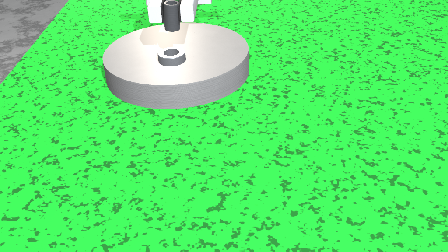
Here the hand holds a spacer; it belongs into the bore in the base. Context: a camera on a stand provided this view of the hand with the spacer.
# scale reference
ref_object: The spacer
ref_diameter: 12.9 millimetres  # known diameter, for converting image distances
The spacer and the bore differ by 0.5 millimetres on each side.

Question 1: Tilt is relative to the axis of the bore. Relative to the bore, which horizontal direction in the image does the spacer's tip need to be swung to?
Right
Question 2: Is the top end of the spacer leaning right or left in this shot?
Right.
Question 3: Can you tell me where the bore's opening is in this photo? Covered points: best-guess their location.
(171, 52)
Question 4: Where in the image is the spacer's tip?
(172, 28)
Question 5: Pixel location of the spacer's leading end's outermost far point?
(171, 25)
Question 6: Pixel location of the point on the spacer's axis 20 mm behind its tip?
(171, 6)
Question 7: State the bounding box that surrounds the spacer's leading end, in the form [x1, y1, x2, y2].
[164, 25, 179, 31]
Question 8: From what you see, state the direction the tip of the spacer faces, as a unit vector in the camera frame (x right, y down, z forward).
[-0.02, 0.84, 0.54]
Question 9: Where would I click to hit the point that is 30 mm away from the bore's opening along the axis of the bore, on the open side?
(168, 19)
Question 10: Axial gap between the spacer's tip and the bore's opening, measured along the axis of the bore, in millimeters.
22 mm
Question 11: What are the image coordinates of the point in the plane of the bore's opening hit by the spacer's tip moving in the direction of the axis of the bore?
(174, 52)
